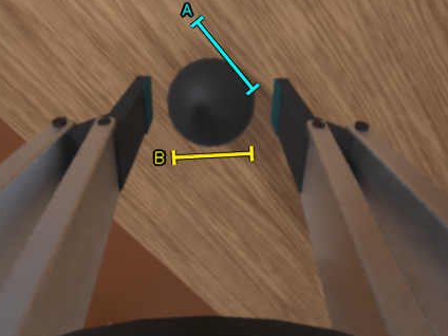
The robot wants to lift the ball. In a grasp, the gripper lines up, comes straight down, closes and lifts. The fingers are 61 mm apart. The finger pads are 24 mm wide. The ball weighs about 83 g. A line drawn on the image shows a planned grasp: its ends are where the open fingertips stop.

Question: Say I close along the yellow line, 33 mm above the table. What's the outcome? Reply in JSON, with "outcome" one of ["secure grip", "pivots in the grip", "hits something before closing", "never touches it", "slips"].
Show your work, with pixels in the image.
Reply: Open fingertips: [173, 157] and [251, 153]
Way in: clear.
Between the pads: nothing. They close 3 mm to the side of it.
Answer: {"outcome": "never touches it"}
